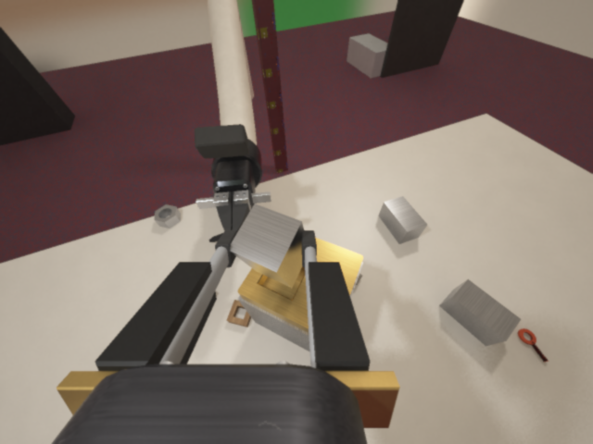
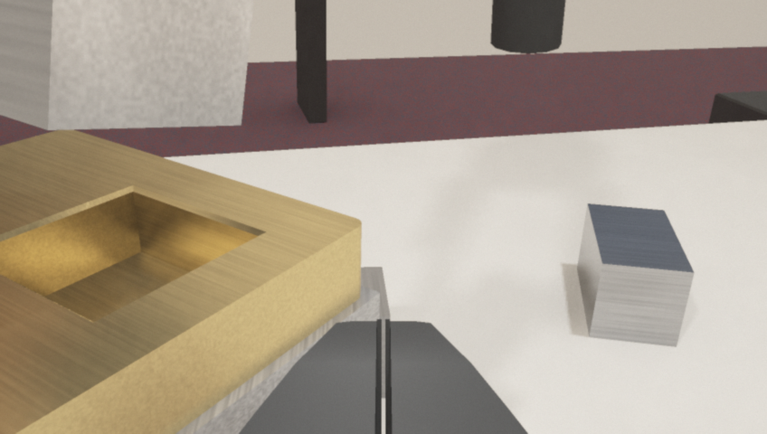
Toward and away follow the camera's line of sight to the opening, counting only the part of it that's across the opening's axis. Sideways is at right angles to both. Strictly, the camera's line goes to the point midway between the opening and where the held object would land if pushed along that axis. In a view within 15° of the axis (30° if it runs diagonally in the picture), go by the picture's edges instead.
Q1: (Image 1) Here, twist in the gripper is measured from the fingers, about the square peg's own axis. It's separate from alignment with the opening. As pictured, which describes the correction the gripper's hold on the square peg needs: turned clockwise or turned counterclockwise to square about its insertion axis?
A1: It needs to be turned counterclockwise.
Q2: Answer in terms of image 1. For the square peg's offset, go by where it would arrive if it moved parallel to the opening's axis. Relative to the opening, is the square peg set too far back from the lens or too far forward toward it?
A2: Too far back from the lens, 2 mm.
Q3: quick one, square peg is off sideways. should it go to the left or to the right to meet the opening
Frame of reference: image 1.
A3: to the left
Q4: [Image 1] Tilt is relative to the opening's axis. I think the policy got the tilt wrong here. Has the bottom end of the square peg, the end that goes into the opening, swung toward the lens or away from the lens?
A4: away
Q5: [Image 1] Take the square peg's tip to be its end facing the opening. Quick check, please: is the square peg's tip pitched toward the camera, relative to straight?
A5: No
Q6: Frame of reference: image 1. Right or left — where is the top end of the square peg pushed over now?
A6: It is pushed over to the left.
